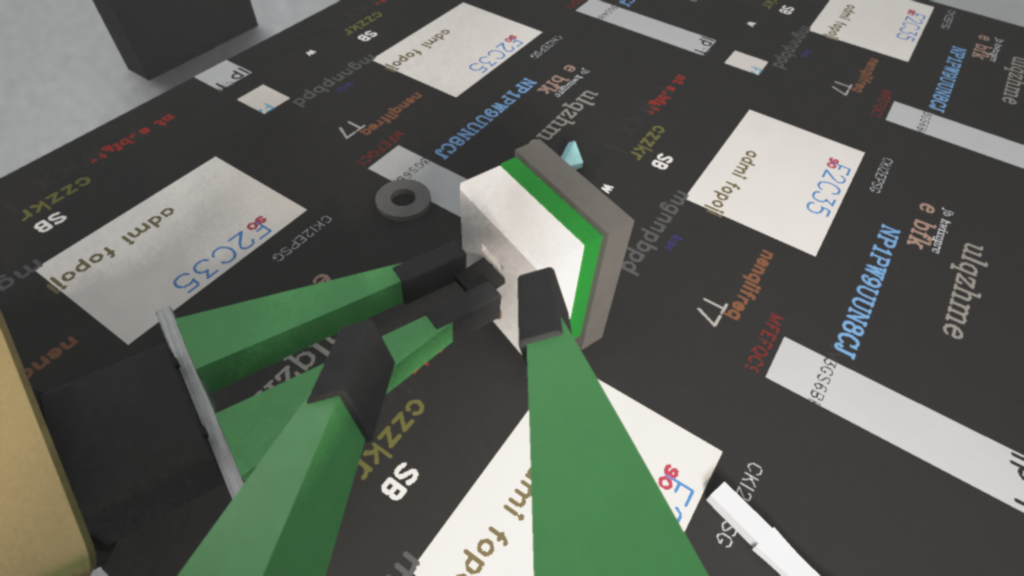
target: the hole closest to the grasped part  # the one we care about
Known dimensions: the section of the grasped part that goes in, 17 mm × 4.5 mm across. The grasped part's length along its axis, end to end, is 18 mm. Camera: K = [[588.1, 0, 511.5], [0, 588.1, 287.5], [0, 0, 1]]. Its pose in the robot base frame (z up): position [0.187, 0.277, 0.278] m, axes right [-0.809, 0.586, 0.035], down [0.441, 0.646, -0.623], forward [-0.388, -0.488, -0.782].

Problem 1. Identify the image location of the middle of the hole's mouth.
(492, 257)
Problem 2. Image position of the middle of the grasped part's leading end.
(494, 269)
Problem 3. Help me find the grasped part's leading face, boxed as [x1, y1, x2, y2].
[483, 256, 505, 283]
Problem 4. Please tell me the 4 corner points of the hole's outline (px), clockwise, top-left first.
(481, 243), (502, 266), (502, 273), (481, 250)
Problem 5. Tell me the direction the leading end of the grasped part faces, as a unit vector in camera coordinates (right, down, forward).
[0.78, -0.54, 0.33]
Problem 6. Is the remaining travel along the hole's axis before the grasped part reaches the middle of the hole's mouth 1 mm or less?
yes
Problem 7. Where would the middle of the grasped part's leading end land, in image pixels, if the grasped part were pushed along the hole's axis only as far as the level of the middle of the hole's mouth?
(495, 269)
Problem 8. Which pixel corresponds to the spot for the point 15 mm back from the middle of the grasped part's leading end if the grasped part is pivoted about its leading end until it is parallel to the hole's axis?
(468, 283)
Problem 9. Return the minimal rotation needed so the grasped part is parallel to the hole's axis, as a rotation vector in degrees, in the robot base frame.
[0, -6, -3]
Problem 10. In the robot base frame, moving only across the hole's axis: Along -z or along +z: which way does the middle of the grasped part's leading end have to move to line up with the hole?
+z
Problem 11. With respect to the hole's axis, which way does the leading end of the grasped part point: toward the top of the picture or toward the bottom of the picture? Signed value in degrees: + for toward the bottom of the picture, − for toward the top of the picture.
-6
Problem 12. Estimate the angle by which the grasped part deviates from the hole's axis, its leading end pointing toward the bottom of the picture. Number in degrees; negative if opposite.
-6
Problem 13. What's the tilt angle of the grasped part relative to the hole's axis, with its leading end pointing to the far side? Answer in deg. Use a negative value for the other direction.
-3
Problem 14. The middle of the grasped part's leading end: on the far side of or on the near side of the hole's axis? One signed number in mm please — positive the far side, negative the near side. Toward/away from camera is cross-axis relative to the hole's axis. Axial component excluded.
2
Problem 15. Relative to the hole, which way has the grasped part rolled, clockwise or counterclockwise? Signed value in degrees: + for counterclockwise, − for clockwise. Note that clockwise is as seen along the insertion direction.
-1
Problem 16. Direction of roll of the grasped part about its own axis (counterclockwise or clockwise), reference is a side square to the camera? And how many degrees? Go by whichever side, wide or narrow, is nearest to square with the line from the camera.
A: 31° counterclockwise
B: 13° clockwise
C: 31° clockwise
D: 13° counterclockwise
A
